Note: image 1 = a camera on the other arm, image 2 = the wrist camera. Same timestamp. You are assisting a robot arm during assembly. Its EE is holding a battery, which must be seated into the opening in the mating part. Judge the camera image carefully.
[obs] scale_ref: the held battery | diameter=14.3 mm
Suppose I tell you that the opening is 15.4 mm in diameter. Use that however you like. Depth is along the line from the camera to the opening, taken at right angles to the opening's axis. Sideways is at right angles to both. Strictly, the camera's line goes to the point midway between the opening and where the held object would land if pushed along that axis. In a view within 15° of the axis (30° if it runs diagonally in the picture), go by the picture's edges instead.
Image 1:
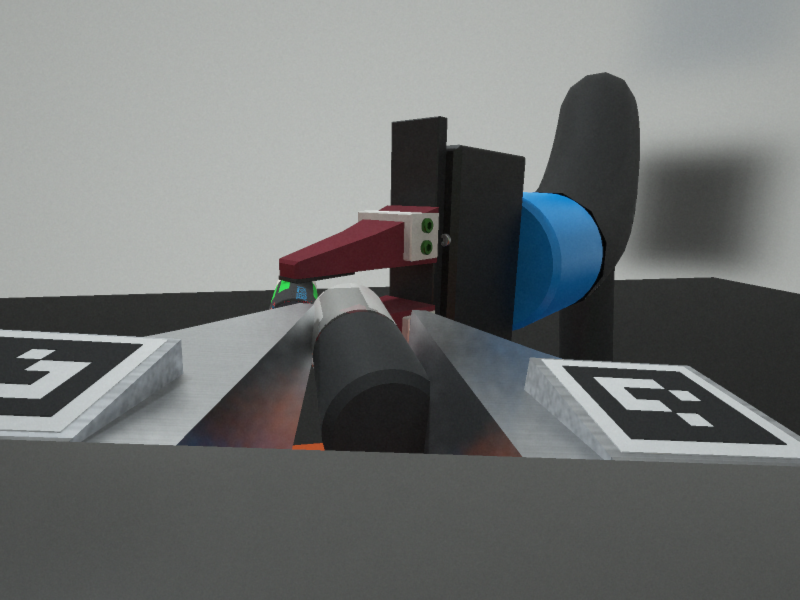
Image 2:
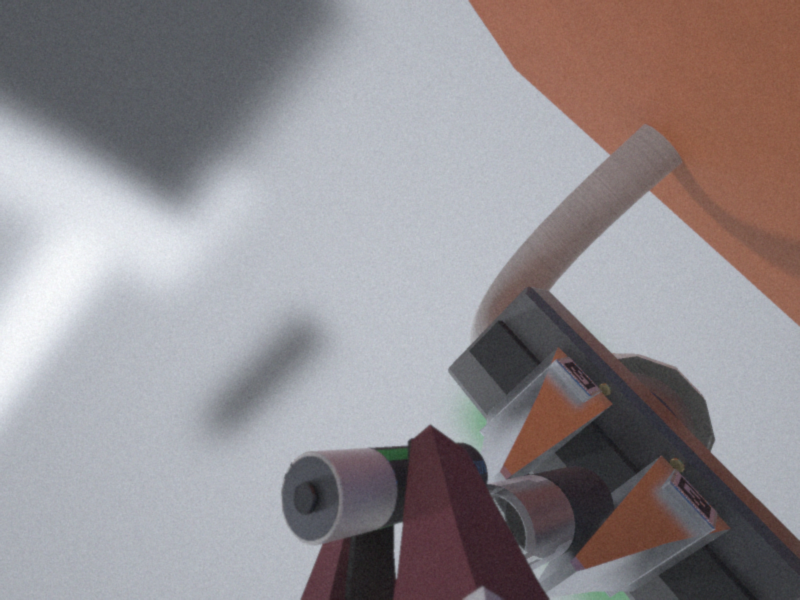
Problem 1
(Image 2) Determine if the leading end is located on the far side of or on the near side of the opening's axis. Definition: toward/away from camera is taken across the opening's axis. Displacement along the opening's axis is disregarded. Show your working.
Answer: Leading end at (461, 473), opening at (493, 531)
Gap along the axis ≈ 1.5 mm
Pushed straight in, it lands at (465, 472)
Its miss has a component of 11.5 px to the far side
Scale that way ≈ 3.57 px/mm
Offset = 11.5 / 3.57 = 3.2 mm
Answer: far side

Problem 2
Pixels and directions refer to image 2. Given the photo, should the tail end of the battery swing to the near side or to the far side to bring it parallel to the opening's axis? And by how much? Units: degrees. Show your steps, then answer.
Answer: If it were straight, the battery would be seen about 34° from end-on
It's seen about 30° from end-on
Its tail end leans 34 - 30 = 4° to the near side, so its leading end points to the far side
Answer: far side, 4°

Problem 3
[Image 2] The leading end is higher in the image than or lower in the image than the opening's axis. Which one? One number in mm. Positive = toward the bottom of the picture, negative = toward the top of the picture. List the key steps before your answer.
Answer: Leading end at (461, 473), opening at (493, 531)
Gap along the axis ≈ 1.5 mm
Pushed straight in, it lands at (465, 472)
Its miss has a component of 64.3 px toward the top of the picture
Scale that way ≈ 4.63 px/mm
Offset = 64.3 / 4.63 = 13.9 mm
Answer: -13.9
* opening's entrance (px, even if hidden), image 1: (348, 320)
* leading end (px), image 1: (293, 324)
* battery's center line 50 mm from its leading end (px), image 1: (296, 287)
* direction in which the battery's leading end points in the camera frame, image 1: [0.20, 0.23, -0.95]
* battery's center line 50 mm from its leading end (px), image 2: (308, 497)
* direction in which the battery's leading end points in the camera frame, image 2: [0.59, 0.19, 0.78]
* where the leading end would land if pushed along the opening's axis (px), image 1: (293, 326)

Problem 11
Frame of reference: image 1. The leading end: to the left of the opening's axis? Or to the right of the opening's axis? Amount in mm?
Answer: left, 14.2 mm

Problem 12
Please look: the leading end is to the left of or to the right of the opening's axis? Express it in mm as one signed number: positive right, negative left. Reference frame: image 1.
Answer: -14.2
